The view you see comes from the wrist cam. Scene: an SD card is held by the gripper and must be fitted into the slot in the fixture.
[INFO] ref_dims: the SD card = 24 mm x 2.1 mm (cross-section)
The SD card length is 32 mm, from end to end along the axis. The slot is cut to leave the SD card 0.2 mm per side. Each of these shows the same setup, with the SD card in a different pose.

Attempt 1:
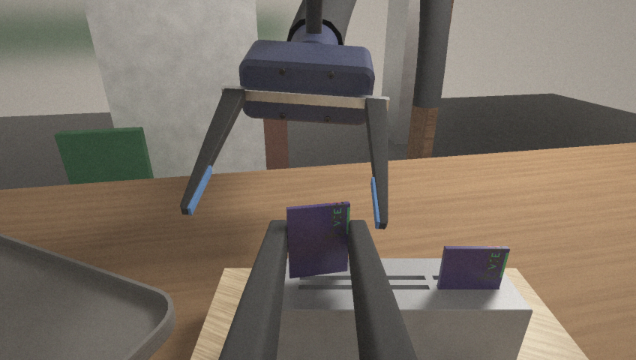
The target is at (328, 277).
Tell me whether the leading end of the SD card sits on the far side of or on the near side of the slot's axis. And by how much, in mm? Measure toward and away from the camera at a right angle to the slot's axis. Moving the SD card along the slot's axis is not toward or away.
Near side, 0.3 mm
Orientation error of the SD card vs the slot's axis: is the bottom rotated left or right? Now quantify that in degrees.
0°
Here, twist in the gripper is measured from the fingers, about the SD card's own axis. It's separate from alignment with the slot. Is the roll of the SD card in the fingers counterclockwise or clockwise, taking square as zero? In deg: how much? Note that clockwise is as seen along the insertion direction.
Counterclockwise, 11°
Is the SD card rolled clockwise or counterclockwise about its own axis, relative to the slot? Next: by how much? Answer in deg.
Counterclockwise, 11°
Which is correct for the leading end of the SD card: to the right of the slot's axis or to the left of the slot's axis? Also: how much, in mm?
Left, 4.3 mm
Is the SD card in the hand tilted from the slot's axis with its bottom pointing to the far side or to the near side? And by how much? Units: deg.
0°
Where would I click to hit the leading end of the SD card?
(318, 273)
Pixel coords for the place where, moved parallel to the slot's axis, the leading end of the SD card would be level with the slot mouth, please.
(318, 278)
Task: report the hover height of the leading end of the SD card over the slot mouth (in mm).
2.3 mm

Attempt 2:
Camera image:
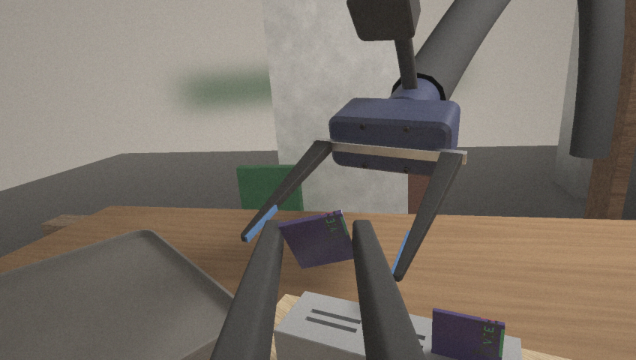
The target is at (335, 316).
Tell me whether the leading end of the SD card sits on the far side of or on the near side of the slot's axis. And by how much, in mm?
Near side, 1.9 mm
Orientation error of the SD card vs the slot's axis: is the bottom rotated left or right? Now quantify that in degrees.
Right, 10°
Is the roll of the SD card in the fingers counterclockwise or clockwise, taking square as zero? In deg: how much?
Counterclockwise, 5°
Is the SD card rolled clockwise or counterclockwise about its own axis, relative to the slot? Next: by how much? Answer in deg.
Counterclockwise, 25°
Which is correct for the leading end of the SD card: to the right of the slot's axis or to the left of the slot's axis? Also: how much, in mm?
Left, 1.1 mm
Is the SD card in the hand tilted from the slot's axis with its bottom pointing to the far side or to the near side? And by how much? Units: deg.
Far side, 29°
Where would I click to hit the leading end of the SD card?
(328, 261)
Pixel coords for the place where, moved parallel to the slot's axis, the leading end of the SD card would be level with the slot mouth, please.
(332, 319)
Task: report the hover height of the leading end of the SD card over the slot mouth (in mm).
29.4 mm

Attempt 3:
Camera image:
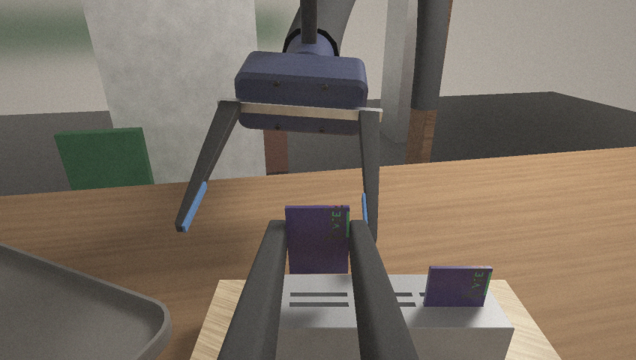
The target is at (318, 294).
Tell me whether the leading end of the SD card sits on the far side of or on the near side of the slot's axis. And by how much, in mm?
Far side, 0.2 mm
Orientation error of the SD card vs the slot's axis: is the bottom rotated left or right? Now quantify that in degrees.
Right, 1°
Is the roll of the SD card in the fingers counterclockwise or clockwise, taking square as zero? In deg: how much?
Clockwise, 1°
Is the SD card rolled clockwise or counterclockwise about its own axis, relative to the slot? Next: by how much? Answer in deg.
Clockwise, 1°
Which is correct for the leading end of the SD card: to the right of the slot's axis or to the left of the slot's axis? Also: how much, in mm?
0.0 mm
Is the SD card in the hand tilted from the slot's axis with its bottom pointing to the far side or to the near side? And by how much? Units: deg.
Far side, 2°
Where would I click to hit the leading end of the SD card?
(318, 272)
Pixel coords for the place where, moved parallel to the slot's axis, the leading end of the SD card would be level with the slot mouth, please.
(318, 294)
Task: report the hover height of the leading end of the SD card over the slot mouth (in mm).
11.7 mm

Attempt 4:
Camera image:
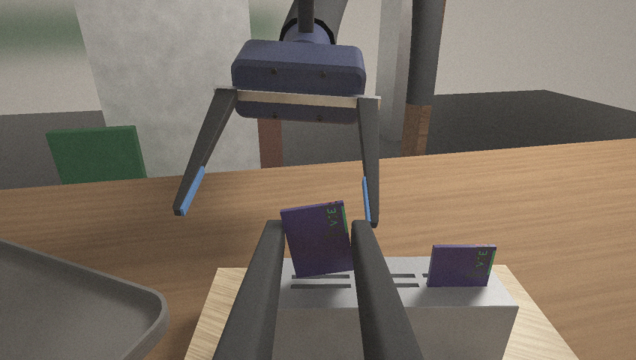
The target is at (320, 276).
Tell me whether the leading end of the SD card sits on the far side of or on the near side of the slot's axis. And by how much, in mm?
Near side, 1.9 mm
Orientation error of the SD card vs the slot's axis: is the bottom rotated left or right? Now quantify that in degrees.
Right, 10°
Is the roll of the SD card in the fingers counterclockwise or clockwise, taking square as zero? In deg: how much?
0°
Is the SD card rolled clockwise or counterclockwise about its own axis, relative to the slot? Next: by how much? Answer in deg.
Clockwise, 1°
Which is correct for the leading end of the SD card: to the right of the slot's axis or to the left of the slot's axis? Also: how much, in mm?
Right, 2.0 mm
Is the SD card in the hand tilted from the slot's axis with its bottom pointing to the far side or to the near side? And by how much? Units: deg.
0°
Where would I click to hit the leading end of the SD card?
(325, 272)
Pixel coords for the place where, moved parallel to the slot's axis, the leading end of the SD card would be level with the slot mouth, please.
(325, 279)
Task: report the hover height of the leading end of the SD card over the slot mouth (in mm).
3.7 mm

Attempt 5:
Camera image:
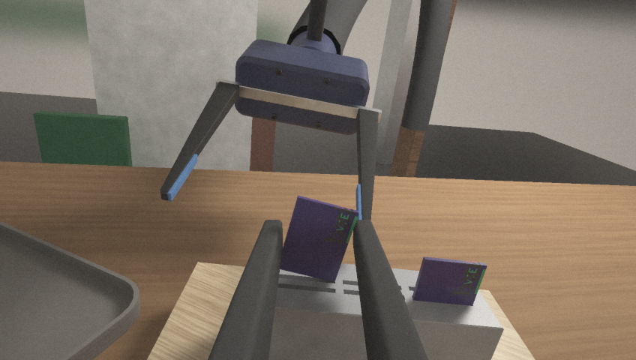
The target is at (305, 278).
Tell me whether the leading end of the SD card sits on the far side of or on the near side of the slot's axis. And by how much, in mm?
Far side, 0.1 mm
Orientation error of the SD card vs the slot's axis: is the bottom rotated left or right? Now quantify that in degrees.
Left, 9°
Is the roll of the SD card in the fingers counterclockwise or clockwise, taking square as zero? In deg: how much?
Counterclockwise, 1°
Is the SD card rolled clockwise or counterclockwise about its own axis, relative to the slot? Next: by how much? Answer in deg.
0°
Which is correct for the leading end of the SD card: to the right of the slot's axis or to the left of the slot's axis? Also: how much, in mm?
Right, 0.2 mm
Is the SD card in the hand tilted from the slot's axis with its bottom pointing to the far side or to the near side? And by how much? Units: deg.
Near side, 4°
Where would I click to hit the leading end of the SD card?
(306, 274)
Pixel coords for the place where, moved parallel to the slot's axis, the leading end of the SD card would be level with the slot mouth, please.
(305, 278)
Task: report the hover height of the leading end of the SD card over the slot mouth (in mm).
2.1 mm

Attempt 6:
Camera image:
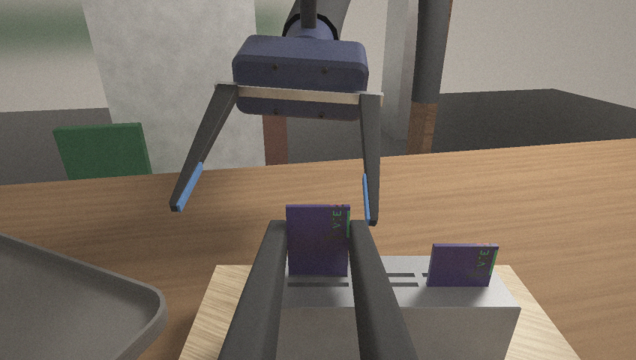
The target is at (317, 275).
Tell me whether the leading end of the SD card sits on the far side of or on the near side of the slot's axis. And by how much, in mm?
0.0 mm
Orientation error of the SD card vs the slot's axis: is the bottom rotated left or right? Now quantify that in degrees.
0°
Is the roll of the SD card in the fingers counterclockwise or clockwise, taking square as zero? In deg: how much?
0°
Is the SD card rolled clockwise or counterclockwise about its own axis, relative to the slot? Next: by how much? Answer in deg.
0°
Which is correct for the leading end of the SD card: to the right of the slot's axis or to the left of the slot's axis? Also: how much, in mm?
0.0 mm
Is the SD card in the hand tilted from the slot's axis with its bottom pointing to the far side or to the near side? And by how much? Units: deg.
0°
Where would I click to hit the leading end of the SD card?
(317, 273)
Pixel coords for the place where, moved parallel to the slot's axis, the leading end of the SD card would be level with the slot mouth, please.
(317, 275)
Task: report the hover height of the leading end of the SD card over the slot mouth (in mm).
0.9 mm

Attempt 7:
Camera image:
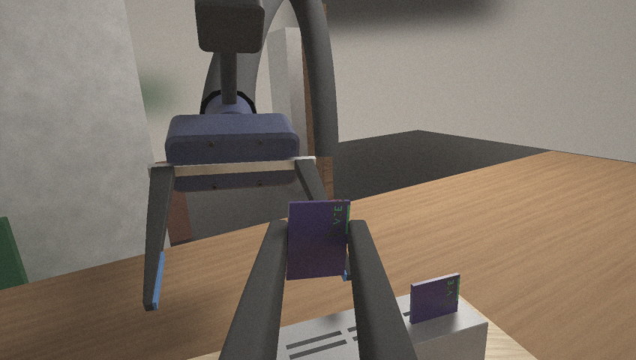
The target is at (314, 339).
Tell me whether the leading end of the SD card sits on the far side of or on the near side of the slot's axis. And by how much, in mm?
Far side, 0.6 mm
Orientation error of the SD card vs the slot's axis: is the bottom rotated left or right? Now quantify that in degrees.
Left, 6°
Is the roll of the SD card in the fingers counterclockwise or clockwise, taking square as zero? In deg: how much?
Counterclockwise, 16°
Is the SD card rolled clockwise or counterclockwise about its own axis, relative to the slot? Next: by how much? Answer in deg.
Clockwise, 2°
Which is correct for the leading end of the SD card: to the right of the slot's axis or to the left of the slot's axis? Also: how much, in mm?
Right, 2.0 mm
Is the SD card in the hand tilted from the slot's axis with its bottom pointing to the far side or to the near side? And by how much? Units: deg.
Near side, 2°
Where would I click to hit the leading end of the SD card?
(315, 276)
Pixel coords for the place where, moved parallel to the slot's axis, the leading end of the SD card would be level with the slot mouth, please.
(319, 338)
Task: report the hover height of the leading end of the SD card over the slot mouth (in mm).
30.0 mm

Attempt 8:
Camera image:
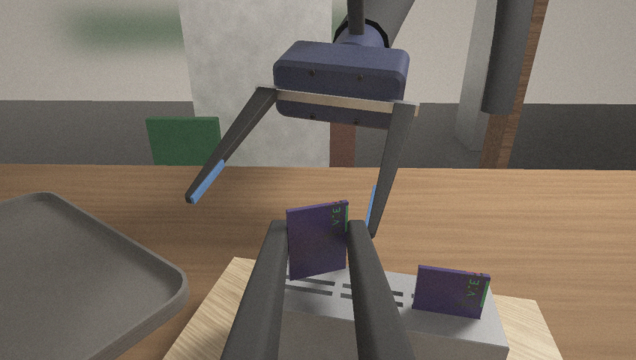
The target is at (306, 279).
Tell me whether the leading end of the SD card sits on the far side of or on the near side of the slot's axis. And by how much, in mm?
Near side, 1.6 mm
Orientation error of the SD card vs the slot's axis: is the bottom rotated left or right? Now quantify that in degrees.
0°
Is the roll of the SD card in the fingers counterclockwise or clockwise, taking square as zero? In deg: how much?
Counterclockwise, 19°
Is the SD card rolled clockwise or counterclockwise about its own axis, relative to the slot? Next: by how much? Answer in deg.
Counterclockwise, 31°
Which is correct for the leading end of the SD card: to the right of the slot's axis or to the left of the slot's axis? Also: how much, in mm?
Right, 4.8 mm
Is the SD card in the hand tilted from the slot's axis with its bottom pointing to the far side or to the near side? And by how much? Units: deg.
0°
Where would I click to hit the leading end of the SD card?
(317, 273)
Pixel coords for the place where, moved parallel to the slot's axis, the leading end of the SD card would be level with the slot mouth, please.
(317, 282)
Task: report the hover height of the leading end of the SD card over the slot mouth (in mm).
4.6 mm
